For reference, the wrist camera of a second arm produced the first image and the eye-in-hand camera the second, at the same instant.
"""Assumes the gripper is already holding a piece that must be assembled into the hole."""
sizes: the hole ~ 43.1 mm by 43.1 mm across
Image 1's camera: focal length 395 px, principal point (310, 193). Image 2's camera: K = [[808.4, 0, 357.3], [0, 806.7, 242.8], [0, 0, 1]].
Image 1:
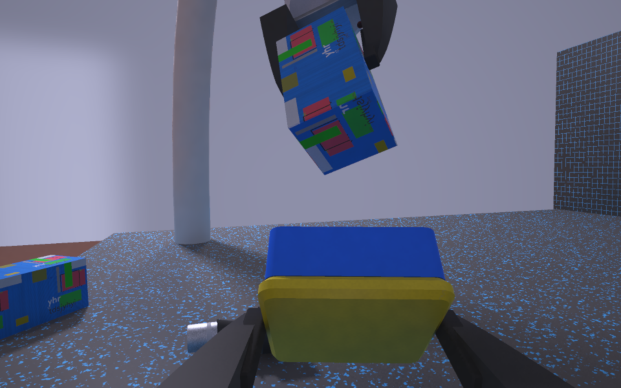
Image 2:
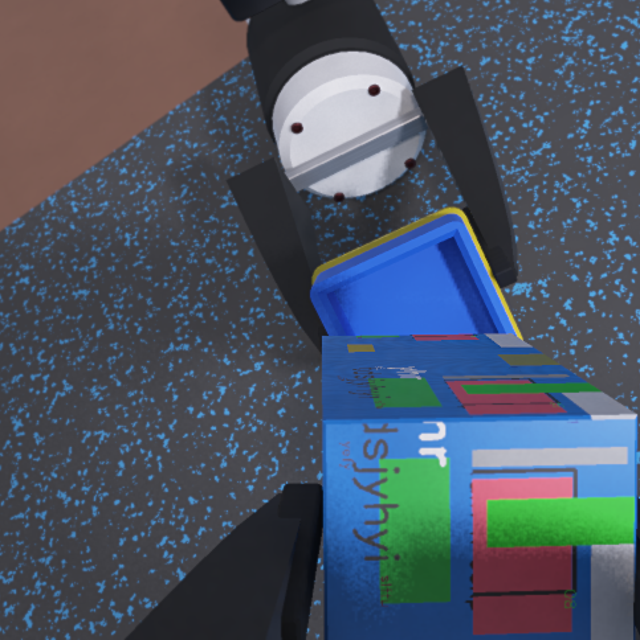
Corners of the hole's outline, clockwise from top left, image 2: (325, 295), (454, 237), (512, 361), (385, 416)
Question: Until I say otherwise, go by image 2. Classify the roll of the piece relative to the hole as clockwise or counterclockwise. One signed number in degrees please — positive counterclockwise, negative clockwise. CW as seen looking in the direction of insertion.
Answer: -25
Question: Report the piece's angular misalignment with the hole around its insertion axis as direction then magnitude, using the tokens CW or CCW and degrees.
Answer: CW 25
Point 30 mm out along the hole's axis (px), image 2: (421, 359)
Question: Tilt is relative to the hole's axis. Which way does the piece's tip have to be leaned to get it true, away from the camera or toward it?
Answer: Toward
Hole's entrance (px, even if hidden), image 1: (347, 270)
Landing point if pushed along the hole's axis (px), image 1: (354, 270)
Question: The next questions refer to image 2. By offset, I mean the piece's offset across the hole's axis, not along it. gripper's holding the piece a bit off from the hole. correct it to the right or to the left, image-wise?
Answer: to the right
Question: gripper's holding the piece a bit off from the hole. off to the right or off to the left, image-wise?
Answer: to the left
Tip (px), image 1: (345, 137)
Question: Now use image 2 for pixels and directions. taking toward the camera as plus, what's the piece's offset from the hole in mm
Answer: -1.3 mm
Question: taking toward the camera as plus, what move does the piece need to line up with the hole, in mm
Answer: +1.3 mm
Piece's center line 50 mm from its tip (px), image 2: (455, 514)
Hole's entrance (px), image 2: (419, 328)
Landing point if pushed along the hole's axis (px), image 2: (412, 333)
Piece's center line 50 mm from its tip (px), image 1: (329, 74)
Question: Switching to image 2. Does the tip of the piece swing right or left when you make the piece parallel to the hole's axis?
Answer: Right
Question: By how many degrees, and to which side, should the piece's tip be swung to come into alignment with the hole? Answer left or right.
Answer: 6 degrees, right
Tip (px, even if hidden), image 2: (417, 428)
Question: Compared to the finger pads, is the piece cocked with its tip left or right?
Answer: Left
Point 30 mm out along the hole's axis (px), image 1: (344, 205)
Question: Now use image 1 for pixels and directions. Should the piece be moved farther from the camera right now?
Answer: No
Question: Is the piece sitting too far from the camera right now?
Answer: Yes
